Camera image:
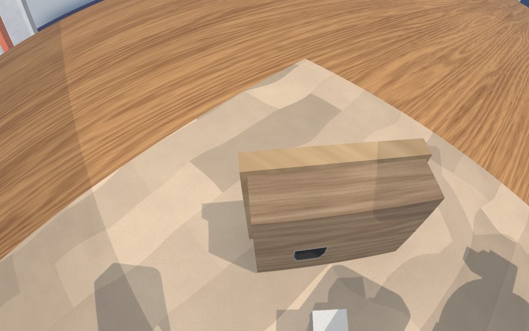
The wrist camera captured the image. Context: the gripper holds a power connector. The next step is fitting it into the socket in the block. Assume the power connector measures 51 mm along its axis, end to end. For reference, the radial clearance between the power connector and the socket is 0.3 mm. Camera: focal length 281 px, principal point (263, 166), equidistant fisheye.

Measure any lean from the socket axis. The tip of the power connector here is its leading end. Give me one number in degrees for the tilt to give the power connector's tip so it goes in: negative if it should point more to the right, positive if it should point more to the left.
+6°
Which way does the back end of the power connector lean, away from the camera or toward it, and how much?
Toward the camera, 5 degrees.
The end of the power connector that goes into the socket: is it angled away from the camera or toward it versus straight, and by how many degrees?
Away from the camera, 5°
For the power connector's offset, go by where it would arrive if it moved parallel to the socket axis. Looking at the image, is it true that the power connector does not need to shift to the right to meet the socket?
Yes
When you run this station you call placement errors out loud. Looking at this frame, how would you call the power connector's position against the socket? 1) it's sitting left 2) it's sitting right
2
